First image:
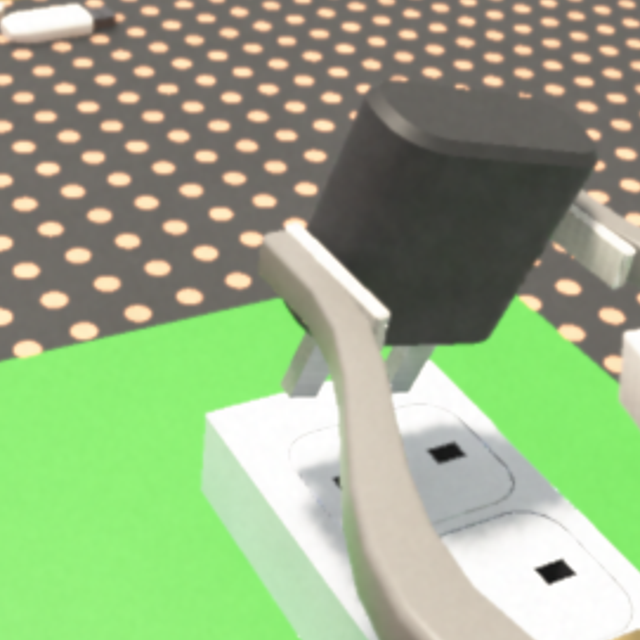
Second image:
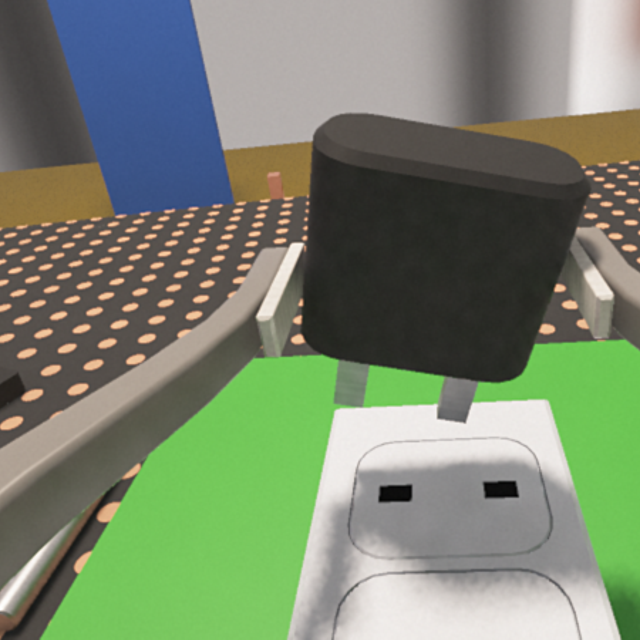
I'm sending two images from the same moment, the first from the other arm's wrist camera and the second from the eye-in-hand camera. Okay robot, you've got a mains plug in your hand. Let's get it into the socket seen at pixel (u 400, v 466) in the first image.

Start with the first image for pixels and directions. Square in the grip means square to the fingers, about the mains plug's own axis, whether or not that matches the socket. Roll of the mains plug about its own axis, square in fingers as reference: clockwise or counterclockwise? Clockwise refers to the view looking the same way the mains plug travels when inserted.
Clockwise

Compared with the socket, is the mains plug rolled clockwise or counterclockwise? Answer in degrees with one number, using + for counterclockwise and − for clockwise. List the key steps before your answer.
Across its tip, its midline runs from (340, 383) to (349, 398)
Matched to the socket, that would run from (340, 383) to (350, 398)
So it's rolled about 2° clockwise
Answer: -2

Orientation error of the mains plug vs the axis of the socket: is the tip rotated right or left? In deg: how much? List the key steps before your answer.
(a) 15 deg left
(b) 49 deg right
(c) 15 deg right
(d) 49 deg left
Tip at (345, 390)
50 mm back along its center line: (465, 166)
If it were straight, that would be at (385, 148)
The difference has a component of 81.3 px right
At about 6.19 px/mm, that's 81.3 / 6.19 = 13.1 mm
Its top leans asin(13.1 / 50) = 15° that way, so its tip points left
Answer: a

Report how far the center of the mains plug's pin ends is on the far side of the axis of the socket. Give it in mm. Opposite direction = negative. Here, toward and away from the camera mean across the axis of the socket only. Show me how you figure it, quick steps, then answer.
The first image: tip at (345, 390), socket at (400, 466)
The second image: tip at (400, 408), socket at (447, 491)
Let g be the gap along the axis, d the offset away from the first image's camera, and s the offset to the right in the first image
s ≈ -13.3 mm
In the first image it looks 11.9 mm out along the axis: 0.76 g + 0.65 d + 0.02 s = 11.9
In the second image it looks -9.1 mm across the axis (right is positive): 0.63 d + 0.78 s = -9.1
Solving: g = 14.3 mm, d = 2.0 mm
Answer: 2.0
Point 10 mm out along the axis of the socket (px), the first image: (409, 428)
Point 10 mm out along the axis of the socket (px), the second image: (445, 455)
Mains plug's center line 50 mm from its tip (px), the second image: (444, 198)
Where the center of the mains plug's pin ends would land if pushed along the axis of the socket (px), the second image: (405, 459)
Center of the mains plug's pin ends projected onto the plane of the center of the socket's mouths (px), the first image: (335, 447)

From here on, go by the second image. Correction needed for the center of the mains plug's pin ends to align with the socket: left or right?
Right

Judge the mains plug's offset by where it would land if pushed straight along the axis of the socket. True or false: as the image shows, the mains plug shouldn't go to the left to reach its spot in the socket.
True
